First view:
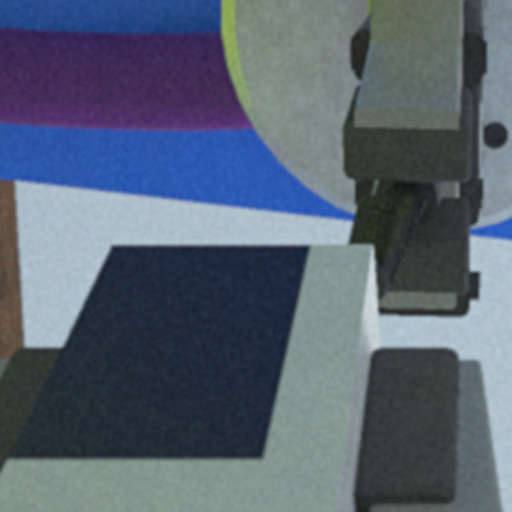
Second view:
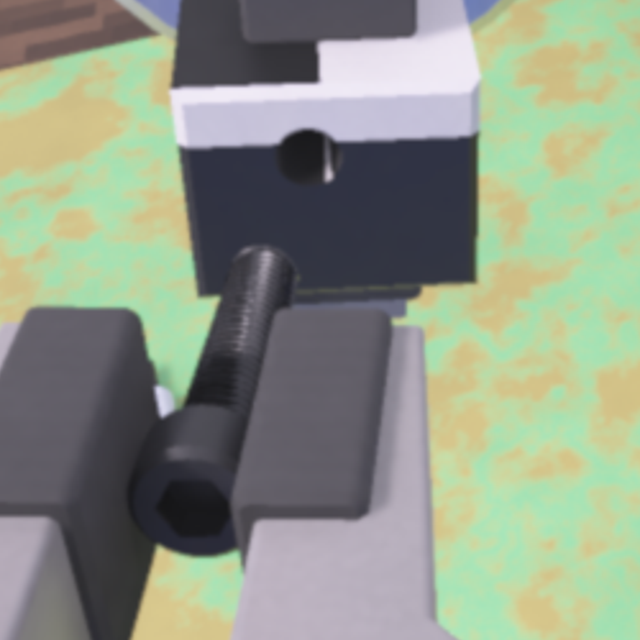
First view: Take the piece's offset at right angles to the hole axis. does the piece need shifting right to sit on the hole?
no

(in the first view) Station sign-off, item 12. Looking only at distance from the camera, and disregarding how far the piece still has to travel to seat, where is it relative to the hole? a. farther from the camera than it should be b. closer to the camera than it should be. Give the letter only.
a

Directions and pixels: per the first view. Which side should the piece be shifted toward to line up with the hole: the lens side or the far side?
the lens side

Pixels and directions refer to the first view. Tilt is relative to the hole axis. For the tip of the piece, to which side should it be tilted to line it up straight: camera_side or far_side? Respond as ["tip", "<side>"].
["tip", "far_side"]

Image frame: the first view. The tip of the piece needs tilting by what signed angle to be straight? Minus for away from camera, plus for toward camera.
-5°

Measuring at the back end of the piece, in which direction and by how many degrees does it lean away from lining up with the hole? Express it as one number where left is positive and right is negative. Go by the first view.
-9°
